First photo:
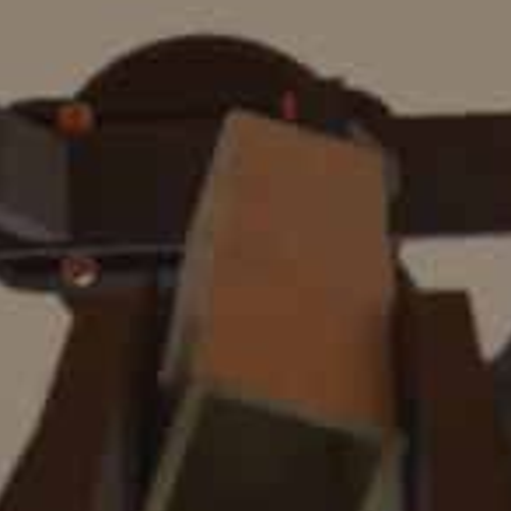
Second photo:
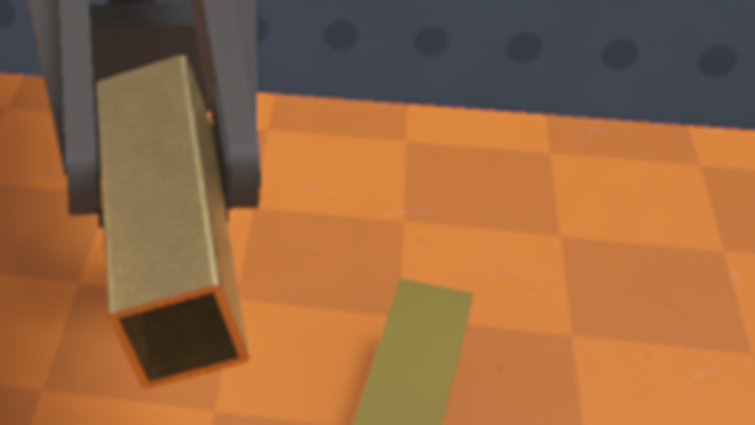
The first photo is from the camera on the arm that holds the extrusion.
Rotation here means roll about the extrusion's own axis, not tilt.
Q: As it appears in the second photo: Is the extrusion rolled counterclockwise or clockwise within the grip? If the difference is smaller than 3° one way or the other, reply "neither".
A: counterclockwise
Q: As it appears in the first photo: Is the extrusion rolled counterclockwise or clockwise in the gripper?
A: clockwise
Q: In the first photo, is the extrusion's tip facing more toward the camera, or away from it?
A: away
